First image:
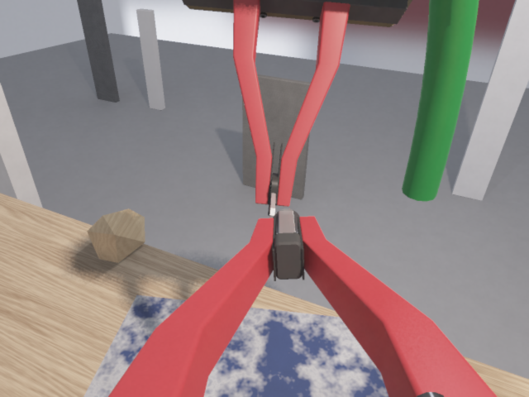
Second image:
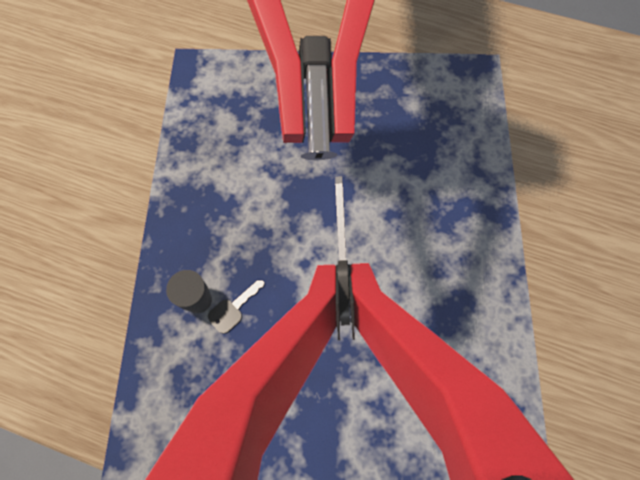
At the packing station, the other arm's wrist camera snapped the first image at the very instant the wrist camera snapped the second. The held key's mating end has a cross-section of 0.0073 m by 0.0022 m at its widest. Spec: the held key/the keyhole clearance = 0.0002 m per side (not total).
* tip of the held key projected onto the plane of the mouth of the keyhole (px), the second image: (337, 155)
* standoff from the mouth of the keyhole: 8 mm
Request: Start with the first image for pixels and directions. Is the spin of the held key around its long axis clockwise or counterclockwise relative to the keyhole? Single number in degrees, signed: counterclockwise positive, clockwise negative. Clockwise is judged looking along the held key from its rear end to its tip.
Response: 10
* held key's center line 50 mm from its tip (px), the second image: (345, 318)
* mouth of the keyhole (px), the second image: (319, 155)
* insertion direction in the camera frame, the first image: [-0.04, 0.28, -0.96]
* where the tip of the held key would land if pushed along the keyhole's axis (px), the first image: (271, 223)
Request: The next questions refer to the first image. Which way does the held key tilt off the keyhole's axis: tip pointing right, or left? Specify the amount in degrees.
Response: 0°
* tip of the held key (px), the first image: (272, 217)
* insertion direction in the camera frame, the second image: [-0.04, -1.00, 0.07]
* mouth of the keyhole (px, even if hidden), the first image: (286, 222)
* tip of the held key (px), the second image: (338, 177)
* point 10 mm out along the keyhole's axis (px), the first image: (286, 215)
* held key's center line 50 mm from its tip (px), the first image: (273, 189)
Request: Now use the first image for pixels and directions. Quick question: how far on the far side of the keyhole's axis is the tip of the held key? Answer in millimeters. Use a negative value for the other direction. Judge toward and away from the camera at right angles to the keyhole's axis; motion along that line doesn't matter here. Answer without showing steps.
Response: 0
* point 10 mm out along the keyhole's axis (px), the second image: (320, 183)
